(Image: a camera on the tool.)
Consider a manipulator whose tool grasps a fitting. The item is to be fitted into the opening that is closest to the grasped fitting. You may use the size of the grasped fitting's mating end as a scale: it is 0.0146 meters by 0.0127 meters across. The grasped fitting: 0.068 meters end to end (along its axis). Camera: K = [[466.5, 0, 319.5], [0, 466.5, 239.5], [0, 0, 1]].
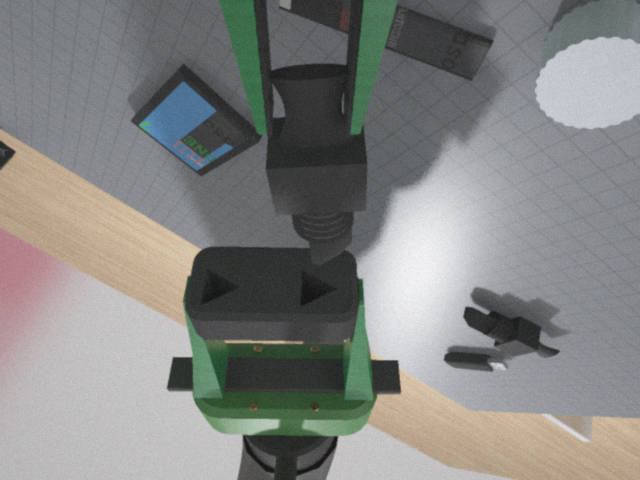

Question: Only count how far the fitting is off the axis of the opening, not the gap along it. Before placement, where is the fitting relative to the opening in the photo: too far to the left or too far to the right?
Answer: It's too far to the right.
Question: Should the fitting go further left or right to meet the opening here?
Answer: left
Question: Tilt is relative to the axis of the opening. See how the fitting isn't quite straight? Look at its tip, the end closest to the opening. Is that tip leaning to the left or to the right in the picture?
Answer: Right
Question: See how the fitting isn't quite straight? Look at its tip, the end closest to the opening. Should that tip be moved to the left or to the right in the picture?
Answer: Left
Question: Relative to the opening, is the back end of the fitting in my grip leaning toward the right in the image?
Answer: No
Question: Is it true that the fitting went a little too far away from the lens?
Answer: No
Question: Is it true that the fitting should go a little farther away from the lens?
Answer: Yes
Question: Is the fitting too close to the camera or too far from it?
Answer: Too close
